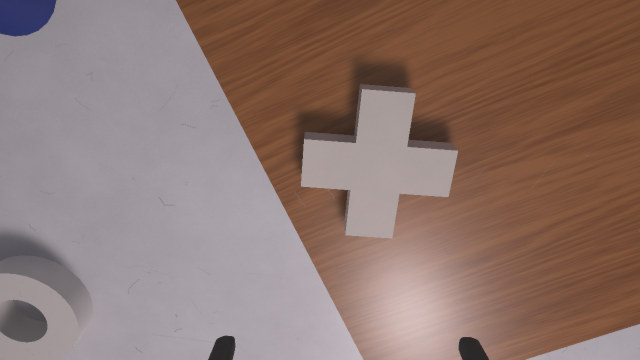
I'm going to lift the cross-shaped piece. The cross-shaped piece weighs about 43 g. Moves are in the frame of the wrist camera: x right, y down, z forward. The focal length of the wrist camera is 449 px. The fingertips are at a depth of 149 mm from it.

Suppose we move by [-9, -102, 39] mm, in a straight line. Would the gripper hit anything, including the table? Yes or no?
No
